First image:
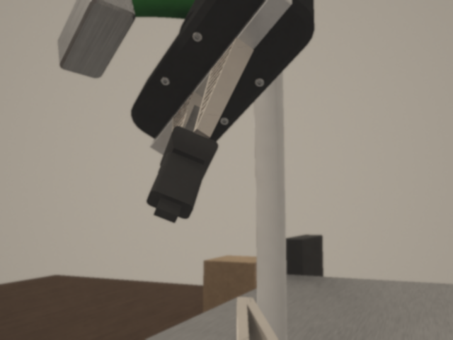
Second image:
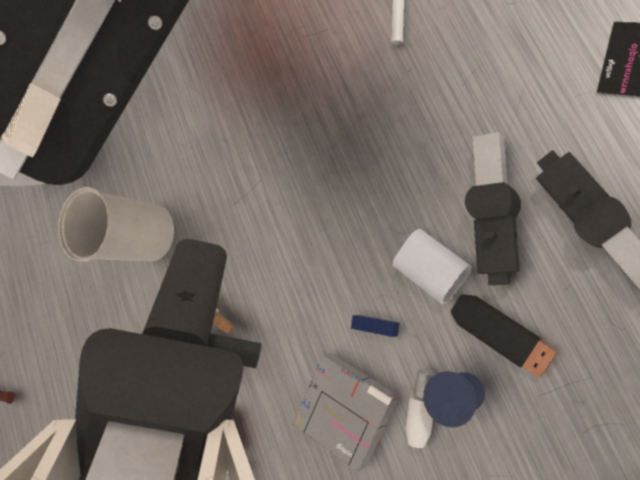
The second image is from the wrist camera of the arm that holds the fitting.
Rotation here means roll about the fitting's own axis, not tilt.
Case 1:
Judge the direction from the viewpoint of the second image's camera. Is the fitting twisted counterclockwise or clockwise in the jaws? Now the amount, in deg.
clockwise, 14.3°
